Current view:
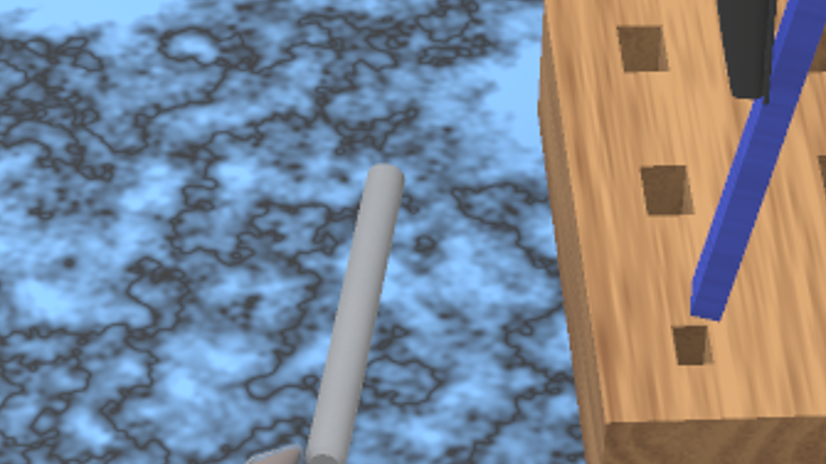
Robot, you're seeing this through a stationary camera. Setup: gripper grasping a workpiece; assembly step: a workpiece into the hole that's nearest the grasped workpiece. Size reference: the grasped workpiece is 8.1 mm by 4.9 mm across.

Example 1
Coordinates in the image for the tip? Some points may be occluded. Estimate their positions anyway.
(705, 303)
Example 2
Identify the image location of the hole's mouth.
(693, 344)
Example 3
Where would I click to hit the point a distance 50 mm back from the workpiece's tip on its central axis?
(787, 65)
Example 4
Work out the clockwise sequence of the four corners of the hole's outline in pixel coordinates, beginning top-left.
(672, 325), (707, 324), (714, 363), (678, 364)
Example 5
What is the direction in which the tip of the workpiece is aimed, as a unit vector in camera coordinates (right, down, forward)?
[-0.20, 0.72, 0.67]
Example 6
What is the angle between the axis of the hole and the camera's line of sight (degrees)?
46°
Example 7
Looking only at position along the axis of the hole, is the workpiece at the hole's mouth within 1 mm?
No
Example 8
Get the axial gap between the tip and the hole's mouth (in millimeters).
8.4 mm
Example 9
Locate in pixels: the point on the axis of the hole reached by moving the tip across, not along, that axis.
(696, 305)
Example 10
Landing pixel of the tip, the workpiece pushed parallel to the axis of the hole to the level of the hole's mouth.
(701, 341)
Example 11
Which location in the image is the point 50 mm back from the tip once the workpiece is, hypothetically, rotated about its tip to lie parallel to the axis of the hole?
(729, 61)
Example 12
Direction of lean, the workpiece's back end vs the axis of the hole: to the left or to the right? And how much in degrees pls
Right, 10°
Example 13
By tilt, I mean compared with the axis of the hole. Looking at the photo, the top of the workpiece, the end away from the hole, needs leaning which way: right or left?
left
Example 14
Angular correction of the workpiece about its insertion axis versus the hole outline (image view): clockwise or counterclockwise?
counterclockwise
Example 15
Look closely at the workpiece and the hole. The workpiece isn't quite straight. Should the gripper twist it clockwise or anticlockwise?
anticlockwise
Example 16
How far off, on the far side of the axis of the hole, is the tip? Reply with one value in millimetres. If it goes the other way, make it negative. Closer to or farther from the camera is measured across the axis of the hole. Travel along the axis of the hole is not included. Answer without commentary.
0.7
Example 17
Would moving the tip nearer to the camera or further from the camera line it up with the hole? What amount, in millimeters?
Nearer, 0.7 mm
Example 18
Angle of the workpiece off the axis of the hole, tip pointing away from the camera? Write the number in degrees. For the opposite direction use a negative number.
-1
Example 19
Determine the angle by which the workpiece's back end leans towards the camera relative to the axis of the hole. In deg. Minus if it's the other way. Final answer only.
-1
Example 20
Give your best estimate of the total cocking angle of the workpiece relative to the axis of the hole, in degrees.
10°
